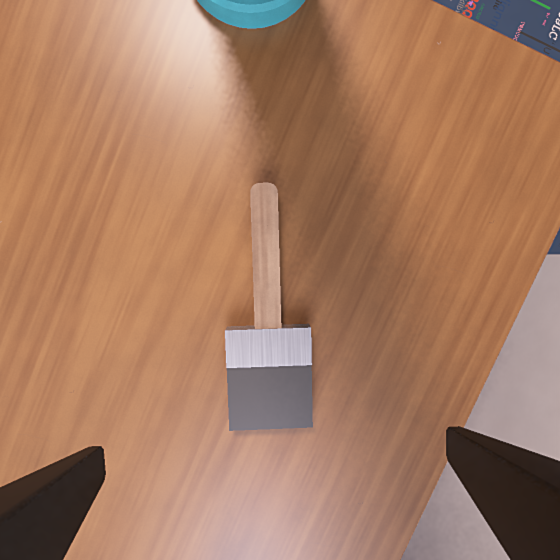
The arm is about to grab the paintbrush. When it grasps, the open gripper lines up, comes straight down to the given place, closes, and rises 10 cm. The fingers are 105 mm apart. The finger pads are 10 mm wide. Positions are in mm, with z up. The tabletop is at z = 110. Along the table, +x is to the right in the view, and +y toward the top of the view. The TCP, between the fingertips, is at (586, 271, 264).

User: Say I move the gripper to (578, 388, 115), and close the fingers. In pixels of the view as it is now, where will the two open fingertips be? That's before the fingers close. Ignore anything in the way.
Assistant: (180, 167) and (337, 161)

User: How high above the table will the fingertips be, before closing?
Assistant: 5 mm

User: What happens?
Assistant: The fingers miss it, and close on air.

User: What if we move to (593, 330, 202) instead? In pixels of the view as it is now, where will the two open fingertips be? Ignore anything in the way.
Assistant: (172, 258) and (402, 249)

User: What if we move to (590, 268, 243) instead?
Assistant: (140, 435) and (428, 419)
